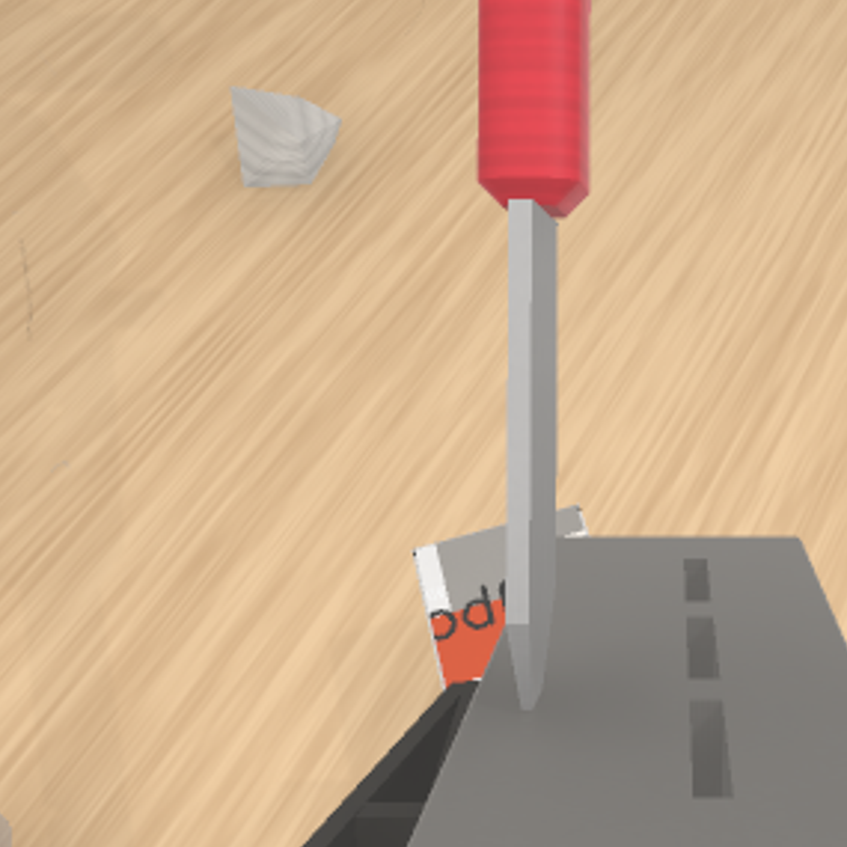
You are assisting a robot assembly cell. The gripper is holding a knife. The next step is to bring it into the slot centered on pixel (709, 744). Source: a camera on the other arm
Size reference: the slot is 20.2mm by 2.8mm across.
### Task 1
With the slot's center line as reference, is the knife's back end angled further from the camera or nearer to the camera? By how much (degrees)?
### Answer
5° further
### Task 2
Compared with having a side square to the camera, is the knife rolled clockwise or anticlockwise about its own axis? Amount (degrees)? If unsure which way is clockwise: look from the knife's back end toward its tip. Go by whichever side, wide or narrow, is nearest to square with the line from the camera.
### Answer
7° clockwise
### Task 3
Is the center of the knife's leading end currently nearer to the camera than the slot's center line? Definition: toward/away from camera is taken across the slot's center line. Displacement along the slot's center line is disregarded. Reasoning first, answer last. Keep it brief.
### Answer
Tip at (532, 699), slot at (709, 744)
Gap along the axis ≈ 0.4 mm
Pushed straight in, it lands at (532, 703)
Its miss has a component of 43.5 px further from the camera
Scale that way ≈ 4.38 px/mm
Offset = 43.5 / 4.38 = 9.9 mm
So: No
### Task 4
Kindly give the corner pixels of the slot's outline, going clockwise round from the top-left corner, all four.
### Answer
(689, 700), (722, 700), (733, 798), (693, 798)
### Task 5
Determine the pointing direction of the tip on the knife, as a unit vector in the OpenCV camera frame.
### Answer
[0.00, 1.00, -0.04]
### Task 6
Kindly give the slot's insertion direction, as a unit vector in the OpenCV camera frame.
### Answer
[0.00, 1.00, 0.04]
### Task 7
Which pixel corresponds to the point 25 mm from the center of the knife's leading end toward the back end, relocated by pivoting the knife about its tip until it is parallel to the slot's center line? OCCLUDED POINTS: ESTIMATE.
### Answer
(531, 396)
